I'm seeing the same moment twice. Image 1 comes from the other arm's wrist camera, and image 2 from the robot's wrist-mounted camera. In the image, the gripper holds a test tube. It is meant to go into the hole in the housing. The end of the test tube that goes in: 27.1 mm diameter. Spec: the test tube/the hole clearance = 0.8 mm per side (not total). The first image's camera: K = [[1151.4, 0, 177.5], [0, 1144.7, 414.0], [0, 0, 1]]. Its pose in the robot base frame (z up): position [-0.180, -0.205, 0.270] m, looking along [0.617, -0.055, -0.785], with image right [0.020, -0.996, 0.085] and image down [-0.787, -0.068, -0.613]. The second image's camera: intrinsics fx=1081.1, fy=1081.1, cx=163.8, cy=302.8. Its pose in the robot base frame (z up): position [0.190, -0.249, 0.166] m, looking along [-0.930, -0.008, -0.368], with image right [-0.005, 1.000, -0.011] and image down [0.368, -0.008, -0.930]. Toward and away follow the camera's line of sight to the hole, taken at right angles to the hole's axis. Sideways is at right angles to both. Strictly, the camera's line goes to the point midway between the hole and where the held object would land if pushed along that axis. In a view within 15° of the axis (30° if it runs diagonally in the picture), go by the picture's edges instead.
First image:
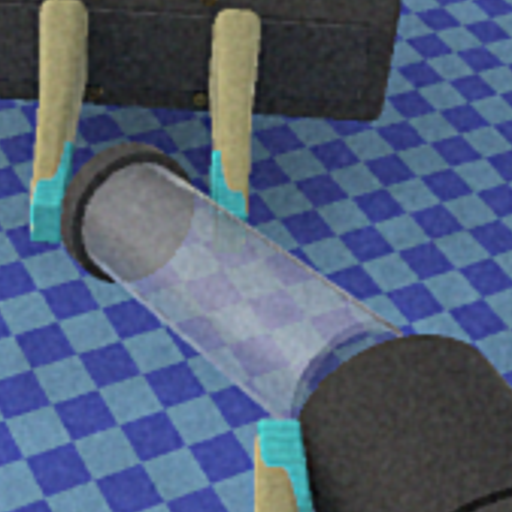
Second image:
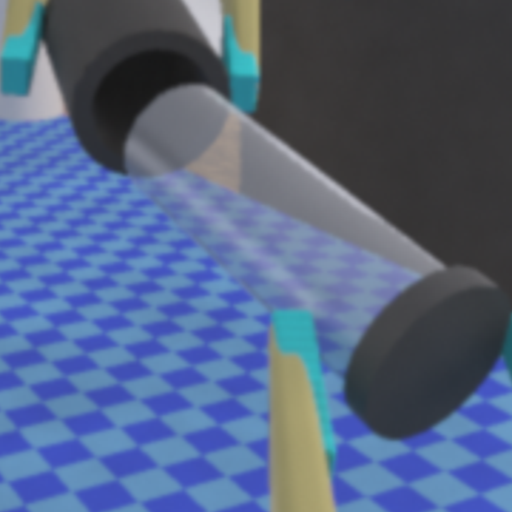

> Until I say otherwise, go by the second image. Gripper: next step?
Tilt the test tube's back end 16° to the left and 9° toward the viewer, pivoting on its tip. Move the test tube 1.4 mm to the left and 2.0 mm toward the viewer. Then guide it straight in.
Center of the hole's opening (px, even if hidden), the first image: [396, 427]
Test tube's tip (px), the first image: [354, 388]
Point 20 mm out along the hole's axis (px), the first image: [354, 363]
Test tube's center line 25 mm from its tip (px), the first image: [274, 326]
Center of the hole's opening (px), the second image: [152, 107]
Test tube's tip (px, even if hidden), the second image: [175, 140]
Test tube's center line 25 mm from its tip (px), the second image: [239, 194]
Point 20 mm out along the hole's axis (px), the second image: [172, 149]
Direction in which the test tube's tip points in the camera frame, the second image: [-0.52, -0.55, 0.66]
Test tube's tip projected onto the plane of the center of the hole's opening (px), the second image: [161, 111]
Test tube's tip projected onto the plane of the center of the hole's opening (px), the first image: [383, 434]
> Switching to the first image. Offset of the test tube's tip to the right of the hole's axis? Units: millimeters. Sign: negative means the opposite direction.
-2.5
